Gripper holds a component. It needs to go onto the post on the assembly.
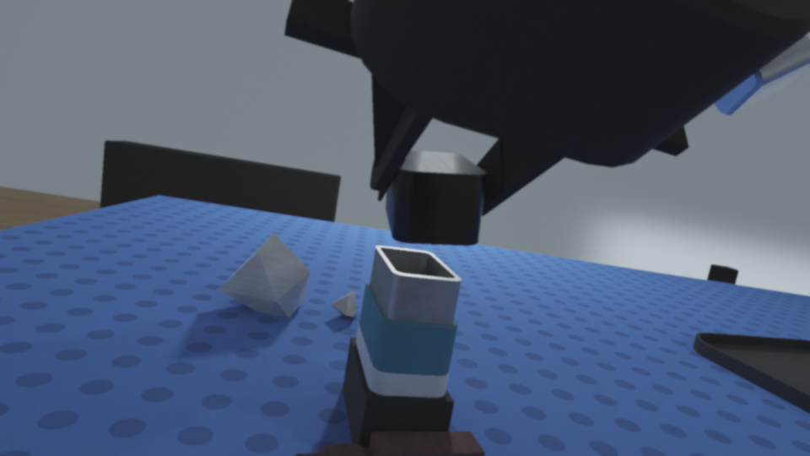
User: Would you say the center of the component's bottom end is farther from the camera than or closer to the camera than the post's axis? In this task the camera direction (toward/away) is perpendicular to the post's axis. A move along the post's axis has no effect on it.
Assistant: closer
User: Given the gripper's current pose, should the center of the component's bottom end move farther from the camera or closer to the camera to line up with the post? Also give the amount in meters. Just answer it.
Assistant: 0.0073 m farther
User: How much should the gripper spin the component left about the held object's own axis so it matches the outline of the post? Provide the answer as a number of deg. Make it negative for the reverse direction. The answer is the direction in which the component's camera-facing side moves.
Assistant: -6
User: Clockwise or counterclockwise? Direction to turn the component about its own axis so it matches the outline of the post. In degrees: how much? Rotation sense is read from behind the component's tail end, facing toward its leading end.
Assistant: 6° counterclockwise
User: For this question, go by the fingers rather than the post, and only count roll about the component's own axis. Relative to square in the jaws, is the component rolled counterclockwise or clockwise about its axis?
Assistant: clockwise
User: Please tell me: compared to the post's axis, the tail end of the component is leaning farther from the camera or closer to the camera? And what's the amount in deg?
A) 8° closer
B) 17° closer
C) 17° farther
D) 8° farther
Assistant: A
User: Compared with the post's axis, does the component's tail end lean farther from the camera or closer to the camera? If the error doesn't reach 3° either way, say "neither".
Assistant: closer
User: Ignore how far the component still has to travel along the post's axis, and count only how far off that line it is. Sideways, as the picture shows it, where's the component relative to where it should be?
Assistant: Too far right
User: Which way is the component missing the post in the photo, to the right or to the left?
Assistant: It's missing it to the right.
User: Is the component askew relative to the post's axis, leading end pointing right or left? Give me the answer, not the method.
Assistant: right
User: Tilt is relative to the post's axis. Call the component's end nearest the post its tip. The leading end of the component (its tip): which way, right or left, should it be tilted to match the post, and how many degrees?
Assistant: Left, 5°
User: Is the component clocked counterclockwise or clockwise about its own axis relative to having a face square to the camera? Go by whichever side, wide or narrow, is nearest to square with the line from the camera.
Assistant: counterclockwise
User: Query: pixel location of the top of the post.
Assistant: x=414, y=261
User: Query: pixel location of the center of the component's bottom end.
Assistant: x=427, y=223
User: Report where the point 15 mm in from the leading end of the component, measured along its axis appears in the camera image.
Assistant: x=430, y=187
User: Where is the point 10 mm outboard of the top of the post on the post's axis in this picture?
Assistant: x=418, y=238
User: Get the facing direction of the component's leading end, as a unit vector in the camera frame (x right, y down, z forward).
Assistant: [-0.07, 0.96, 0.28]
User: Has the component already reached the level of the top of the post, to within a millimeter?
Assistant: no
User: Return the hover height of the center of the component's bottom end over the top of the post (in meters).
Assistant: 0.0177
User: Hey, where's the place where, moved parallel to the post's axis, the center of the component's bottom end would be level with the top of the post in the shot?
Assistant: x=419, y=266
